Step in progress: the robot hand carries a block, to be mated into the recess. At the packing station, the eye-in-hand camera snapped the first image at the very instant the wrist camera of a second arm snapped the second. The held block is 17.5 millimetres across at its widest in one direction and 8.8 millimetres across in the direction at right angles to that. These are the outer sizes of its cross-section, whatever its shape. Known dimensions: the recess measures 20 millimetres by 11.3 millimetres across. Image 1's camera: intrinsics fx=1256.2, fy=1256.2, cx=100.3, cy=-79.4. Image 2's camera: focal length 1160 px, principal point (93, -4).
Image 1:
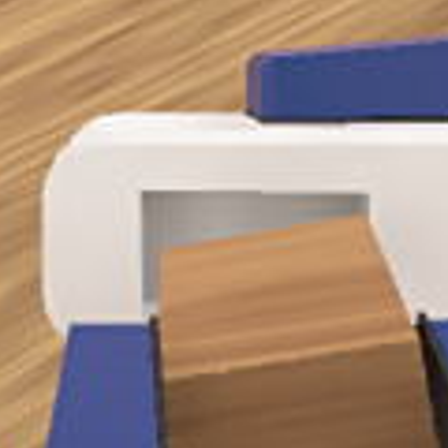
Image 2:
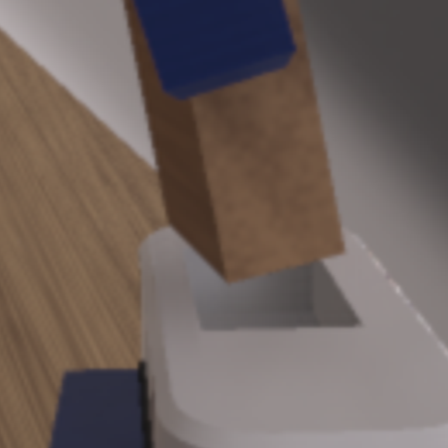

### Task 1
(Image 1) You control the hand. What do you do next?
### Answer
Tilt the block's rear end 10 degrees toward the top of the picture, pivoting on its leading end. Twist it 11 degrees clockwise, as seen from its rear end. Shift the block 1 mm to the left and 1 mm toward the top of the picture. Then slide it straight in.
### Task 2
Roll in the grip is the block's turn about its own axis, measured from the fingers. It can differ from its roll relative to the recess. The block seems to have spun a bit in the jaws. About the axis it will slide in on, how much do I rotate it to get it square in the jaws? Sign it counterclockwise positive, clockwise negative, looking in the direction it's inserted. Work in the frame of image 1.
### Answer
-11°
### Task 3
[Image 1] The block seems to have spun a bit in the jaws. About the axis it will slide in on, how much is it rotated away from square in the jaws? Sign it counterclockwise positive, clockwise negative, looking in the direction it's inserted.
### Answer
11°
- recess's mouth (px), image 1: (254, 256)
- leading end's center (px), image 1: (272, 280)
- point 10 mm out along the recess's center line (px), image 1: (261, 283)
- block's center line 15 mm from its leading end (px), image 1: (287, 362)
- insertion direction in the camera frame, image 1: [0.07, 0.05, 1.00]
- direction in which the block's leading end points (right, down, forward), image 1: [0.06, -0.12, 0.99]
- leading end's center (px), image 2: (249, 237)
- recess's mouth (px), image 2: (262, 282)
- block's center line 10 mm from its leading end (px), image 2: (224, 112)
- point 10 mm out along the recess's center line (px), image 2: (259, 156)
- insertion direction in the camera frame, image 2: [0.03, 1.00, 0.07]
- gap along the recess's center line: 4 mm
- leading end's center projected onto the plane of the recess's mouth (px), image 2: (250, 288)
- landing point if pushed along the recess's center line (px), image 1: (269, 269)
